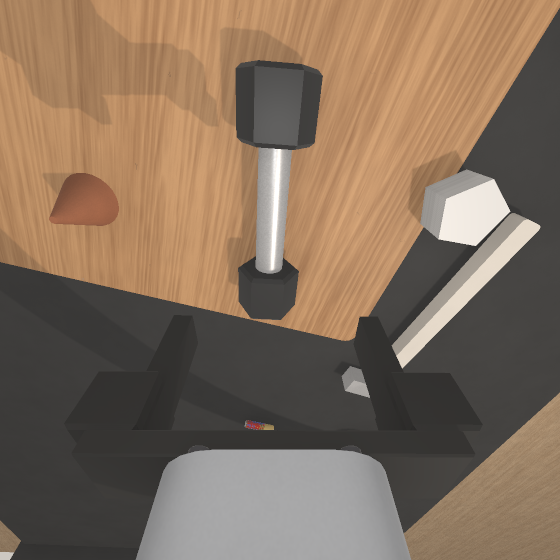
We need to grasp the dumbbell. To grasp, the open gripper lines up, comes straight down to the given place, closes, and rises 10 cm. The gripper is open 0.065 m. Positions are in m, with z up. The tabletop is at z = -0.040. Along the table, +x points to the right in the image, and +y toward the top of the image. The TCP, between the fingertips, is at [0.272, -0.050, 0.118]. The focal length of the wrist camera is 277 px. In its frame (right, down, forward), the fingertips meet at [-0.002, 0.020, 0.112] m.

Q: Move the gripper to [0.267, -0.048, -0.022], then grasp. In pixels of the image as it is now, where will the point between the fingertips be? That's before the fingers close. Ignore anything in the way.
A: [271, 210]

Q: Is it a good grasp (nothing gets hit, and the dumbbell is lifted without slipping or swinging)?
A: Yes

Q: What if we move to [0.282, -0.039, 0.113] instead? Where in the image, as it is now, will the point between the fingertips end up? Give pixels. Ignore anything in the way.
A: [301, 300]

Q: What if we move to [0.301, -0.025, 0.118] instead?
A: [357, 276]

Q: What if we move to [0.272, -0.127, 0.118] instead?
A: [277, 433]
